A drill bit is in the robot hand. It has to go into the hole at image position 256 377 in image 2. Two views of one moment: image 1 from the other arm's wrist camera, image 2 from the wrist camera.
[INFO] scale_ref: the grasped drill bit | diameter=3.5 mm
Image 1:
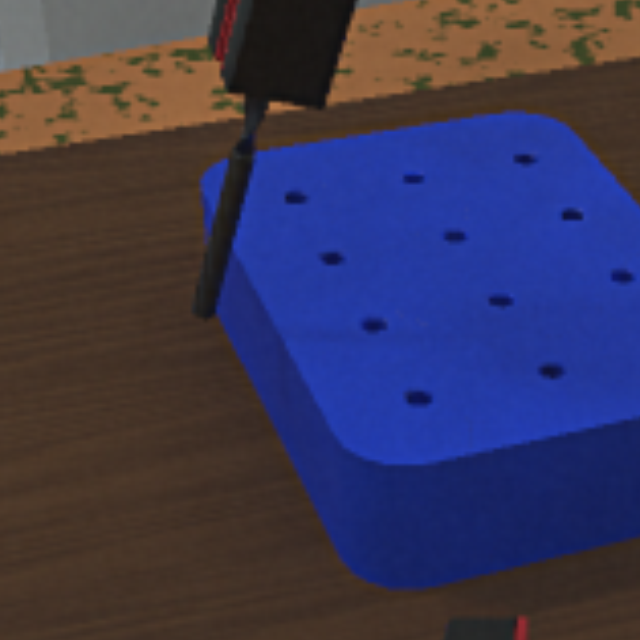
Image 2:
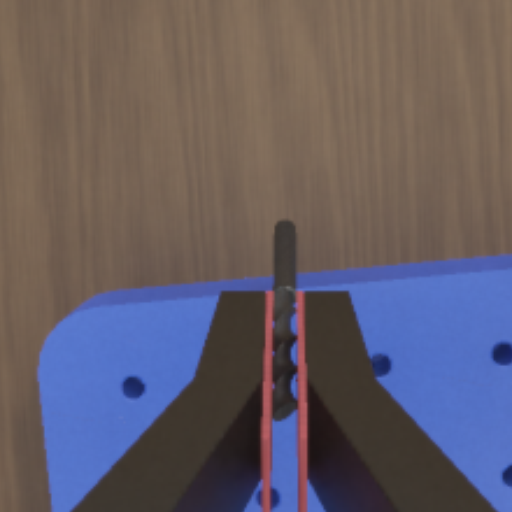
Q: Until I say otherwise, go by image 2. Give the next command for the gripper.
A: Tilt the drill bit's rear end 17 degrees up in the image, pivoting on its leading end. Move the drill bit 4.6 mm left and 23.9 mm down in the image. Then slide it straight in.
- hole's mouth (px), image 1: (374, 323)
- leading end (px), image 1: (202, 313)
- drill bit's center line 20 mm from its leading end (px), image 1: (233, 190)
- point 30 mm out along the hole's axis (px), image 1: (367, 137)
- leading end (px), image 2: (285, 229)
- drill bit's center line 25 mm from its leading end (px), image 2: (285, 295)
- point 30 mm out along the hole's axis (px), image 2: (250, 417)
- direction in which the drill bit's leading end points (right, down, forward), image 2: [0.00, -0.35, 0.94]
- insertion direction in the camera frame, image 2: [0.01, -0.05, 1.00]
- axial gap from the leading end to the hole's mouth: 2.7 mm
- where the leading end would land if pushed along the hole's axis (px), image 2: (285, 227)
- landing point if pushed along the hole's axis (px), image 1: (203, 329)
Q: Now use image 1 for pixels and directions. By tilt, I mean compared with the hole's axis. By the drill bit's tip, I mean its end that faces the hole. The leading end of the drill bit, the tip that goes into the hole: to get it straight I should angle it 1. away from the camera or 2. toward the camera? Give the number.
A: 1
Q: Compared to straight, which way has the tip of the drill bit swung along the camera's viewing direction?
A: Toward the camera
